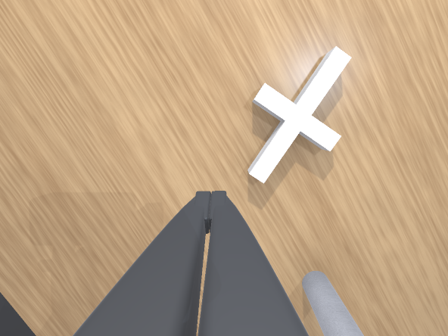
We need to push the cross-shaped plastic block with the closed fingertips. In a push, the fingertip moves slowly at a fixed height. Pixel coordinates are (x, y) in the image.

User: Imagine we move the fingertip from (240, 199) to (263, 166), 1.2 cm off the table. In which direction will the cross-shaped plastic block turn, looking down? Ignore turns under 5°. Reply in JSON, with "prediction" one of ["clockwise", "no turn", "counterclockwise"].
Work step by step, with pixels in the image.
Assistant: In the image, it goes mostly up.
The center of mass is at (295, 118).
The push's line passes through the center of mass.
Pushing up, through the center of mass, slides it with almost no turn.
Answer: {"prediction": "no turn"}
